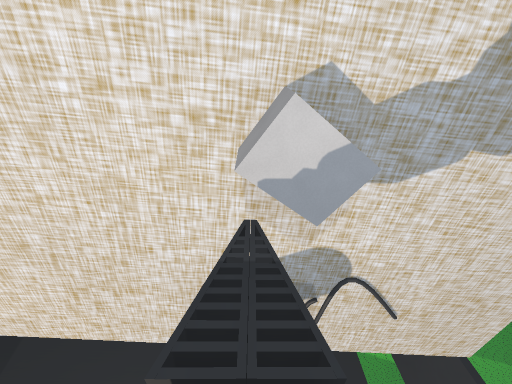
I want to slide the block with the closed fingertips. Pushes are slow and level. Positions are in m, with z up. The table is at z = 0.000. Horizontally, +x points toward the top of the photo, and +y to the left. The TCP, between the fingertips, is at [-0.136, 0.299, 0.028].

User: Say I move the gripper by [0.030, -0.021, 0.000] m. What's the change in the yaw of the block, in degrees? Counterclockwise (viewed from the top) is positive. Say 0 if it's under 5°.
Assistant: 0

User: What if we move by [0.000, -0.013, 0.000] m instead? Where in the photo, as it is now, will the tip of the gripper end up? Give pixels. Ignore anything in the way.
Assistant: [273, 226]

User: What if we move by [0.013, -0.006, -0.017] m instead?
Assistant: [260, 192]

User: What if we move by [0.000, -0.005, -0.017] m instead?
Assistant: [258, 209]

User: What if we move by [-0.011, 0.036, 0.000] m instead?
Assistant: [190, 241]

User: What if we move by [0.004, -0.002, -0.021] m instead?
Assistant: [253, 201]
